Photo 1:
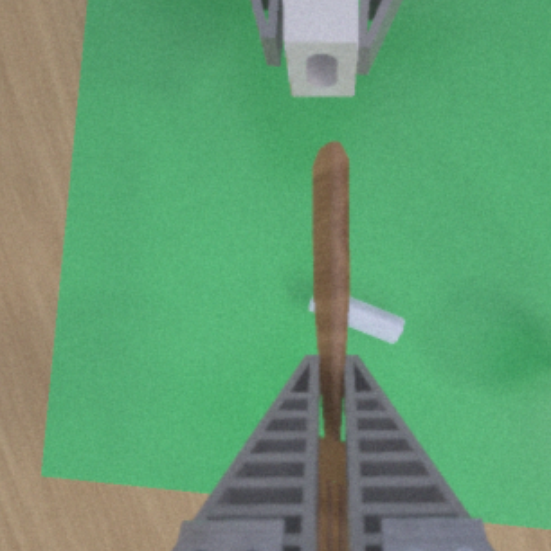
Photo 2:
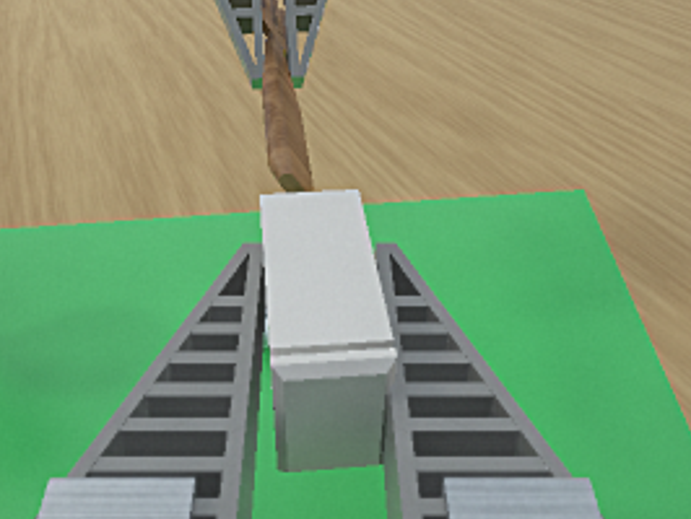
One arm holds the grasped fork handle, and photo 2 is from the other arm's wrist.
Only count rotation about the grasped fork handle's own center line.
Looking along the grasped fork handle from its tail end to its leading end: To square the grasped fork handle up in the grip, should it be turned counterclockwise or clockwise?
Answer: counterclockwise
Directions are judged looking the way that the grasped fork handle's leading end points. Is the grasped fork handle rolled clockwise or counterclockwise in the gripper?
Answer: clockwise
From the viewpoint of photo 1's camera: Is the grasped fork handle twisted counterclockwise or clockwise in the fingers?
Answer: clockwise
